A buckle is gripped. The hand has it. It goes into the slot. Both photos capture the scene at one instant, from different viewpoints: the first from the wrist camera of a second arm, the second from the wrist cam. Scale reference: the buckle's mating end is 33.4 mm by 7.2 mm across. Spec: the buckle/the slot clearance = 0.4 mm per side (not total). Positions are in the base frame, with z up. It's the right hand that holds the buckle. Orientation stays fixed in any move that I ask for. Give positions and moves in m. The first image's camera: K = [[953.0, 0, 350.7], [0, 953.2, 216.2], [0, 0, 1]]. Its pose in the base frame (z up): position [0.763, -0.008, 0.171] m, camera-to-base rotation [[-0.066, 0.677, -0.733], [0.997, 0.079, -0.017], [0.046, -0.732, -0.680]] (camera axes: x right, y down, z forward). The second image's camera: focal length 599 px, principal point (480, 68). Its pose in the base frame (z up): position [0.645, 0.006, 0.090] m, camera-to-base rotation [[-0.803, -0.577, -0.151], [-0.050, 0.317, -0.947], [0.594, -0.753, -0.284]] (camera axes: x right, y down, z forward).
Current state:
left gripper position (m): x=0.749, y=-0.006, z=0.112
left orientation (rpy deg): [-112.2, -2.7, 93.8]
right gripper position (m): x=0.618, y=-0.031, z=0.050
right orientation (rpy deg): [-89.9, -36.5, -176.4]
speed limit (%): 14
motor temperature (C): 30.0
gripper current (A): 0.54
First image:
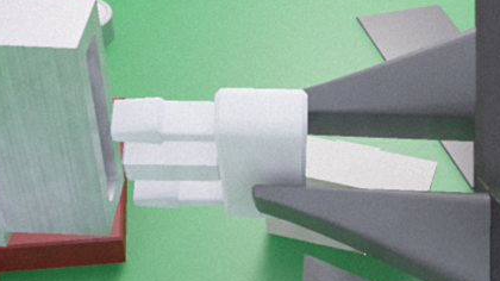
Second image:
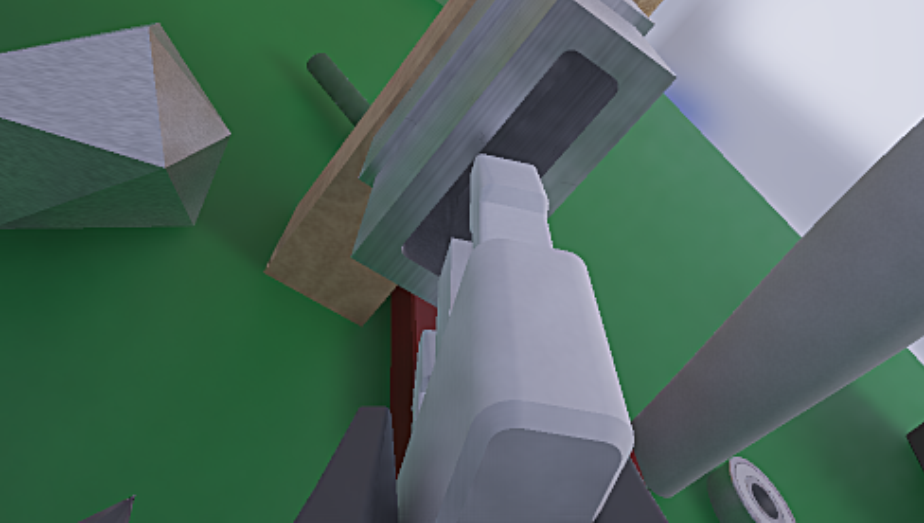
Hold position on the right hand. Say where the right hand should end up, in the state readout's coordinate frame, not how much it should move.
x=0.618, y=-0.031, z=0.050
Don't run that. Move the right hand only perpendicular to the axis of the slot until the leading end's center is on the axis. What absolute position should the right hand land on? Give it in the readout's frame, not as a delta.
x=0.622, y=-0.031, z=0.061
